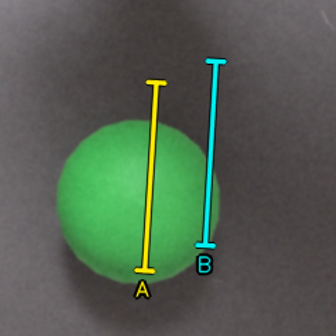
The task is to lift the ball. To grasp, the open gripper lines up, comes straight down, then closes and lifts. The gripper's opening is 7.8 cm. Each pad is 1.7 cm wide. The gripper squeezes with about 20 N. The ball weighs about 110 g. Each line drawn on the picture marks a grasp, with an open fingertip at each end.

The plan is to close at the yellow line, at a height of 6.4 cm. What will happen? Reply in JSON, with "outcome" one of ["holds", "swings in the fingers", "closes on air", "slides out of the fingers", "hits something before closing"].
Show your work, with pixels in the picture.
Open fingertips: [144, 270] and [156, 82]
Way in: clear.
The fingers overlap it by 0.7 cm from their tips.
They meet a corner or a slope.
That's too steep for friction to hold.
Answer: {"outcome": "slides out of the fingers"}
